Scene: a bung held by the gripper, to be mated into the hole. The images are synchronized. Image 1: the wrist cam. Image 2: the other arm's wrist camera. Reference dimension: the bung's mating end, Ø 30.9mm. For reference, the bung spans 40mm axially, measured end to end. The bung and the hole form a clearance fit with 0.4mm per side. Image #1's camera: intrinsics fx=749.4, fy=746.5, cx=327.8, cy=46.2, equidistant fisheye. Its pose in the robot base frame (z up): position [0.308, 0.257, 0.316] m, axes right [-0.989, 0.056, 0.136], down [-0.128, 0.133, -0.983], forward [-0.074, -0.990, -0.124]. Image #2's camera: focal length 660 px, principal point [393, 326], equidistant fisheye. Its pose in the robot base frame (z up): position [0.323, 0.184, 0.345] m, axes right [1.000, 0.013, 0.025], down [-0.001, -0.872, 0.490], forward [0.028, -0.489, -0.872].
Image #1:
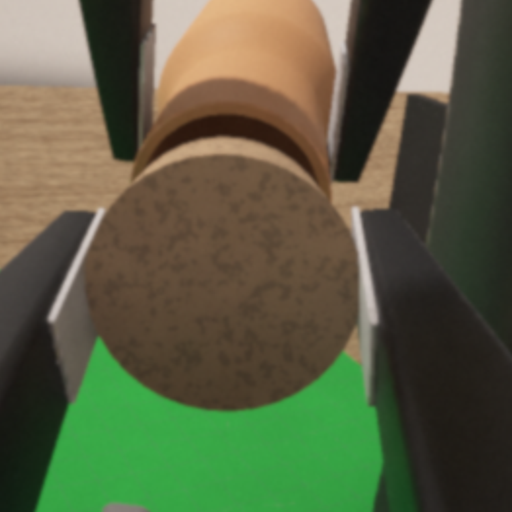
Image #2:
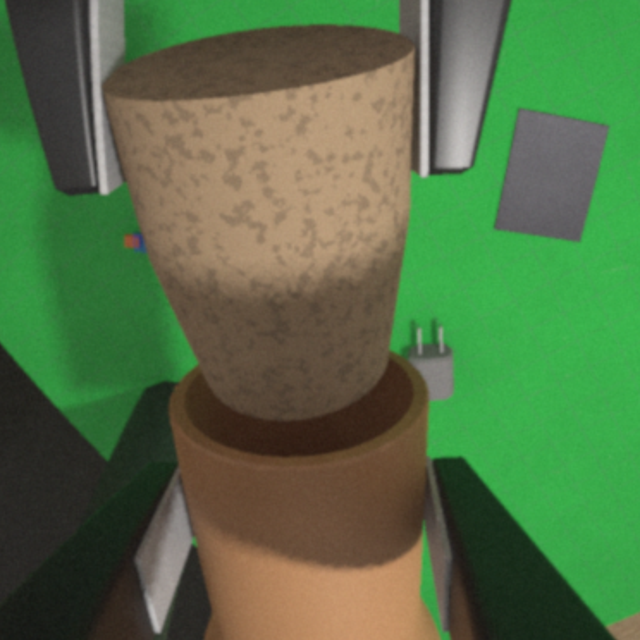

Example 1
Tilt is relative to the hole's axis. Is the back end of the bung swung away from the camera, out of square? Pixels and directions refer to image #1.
No

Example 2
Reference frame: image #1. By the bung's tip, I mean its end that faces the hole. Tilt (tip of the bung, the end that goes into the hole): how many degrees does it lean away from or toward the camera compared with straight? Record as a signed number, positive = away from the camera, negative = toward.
12°

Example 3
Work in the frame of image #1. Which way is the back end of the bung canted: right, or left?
It's canted right.

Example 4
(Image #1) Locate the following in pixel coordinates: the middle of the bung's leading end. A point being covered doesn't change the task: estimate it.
[227, 210]

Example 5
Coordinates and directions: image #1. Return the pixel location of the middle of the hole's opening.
[229, 199]

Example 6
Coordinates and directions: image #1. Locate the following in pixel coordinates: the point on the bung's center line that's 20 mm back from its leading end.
[225, 243]

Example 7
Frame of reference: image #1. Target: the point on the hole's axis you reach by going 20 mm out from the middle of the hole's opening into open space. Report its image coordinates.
[219, 252]

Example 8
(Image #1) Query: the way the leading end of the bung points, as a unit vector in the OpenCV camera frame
[-0.12, -0.02, 0.99]

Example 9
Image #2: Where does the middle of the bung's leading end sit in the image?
[296, 355]

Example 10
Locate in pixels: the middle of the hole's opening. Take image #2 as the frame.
[298, 389]

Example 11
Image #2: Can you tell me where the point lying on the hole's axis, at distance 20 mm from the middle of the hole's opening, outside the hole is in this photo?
[290, 250]

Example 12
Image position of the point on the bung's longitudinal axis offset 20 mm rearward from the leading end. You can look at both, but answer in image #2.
[276, 221]

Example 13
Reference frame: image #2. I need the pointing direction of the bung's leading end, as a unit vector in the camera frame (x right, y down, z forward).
[0.03, 0.81, 0.59]

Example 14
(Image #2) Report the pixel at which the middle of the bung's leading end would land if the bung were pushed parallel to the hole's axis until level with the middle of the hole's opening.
[298, 390]

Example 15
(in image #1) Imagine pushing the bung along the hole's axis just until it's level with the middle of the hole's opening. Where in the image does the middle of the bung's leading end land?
[229, 198]
